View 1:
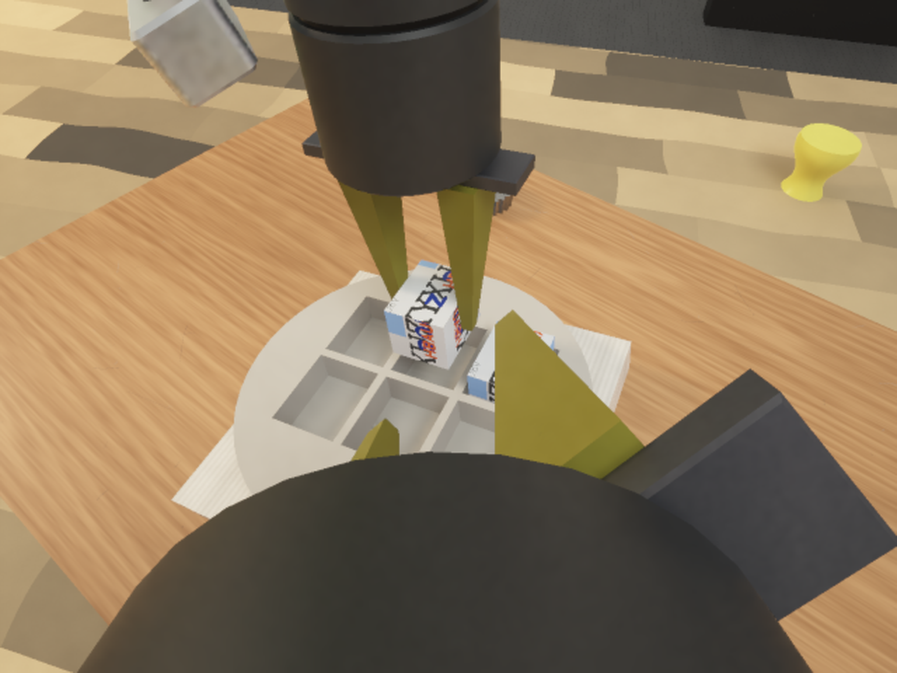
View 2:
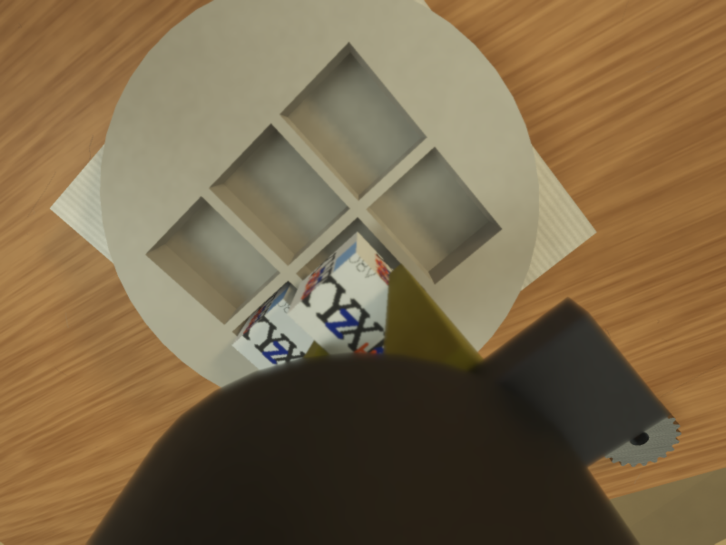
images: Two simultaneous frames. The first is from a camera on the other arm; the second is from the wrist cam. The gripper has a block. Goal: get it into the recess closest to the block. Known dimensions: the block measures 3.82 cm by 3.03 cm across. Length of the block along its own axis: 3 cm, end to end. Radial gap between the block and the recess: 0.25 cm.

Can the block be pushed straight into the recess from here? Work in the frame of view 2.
Yes. It's lined up and straight, so push it straight in.
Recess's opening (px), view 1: (439,349)
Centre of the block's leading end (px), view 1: (437,334)
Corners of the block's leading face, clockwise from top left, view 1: (427,302), (479,316), (448,369), (393,352)
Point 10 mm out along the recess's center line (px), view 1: (438,336)
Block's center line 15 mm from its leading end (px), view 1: (434,313)
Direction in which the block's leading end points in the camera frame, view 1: [0.08, 0.68, 0.73]
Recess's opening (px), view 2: (361,282)
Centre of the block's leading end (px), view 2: (362,292)
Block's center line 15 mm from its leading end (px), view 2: (361,307)
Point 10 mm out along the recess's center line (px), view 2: (361,290)
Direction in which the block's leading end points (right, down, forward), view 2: [0.00, -0.31, 0.95]
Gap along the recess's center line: 11.6 mm
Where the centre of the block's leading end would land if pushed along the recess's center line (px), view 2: (361,282)
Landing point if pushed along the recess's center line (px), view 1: (439,349)
